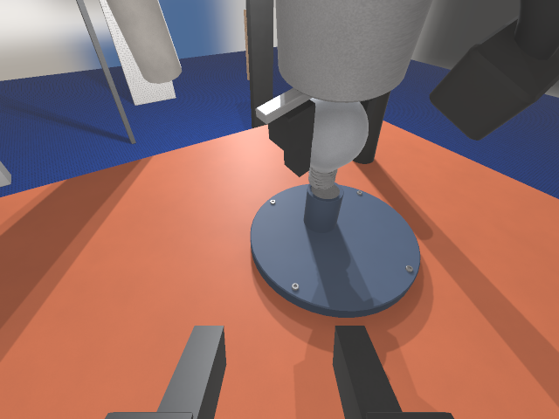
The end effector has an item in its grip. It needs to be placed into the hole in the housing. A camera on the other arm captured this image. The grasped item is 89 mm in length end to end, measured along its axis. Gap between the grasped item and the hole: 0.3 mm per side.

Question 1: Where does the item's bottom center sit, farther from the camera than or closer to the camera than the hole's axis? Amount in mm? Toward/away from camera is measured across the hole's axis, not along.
10 mm farther

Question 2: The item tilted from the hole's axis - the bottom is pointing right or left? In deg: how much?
0°

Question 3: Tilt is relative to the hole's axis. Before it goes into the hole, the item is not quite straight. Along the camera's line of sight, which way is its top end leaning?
Toward the camera

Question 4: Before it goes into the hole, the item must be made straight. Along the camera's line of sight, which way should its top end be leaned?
Away from the camera

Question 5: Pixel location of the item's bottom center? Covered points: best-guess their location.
(321, 180)

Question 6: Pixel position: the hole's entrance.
(325, 190)

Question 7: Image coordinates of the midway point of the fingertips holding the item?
(327, 146)

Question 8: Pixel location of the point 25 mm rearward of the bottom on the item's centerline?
(324, 162)

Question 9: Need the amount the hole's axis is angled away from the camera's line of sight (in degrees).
53

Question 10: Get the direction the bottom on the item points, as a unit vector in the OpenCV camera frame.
[0.04, 0.54, 0.84]

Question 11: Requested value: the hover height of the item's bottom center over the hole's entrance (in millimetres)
3

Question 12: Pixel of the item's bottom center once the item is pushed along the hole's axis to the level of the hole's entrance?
(321, 182)

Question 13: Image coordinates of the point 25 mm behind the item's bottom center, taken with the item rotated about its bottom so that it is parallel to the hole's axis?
(325, 157)

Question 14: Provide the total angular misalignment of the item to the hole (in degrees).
16
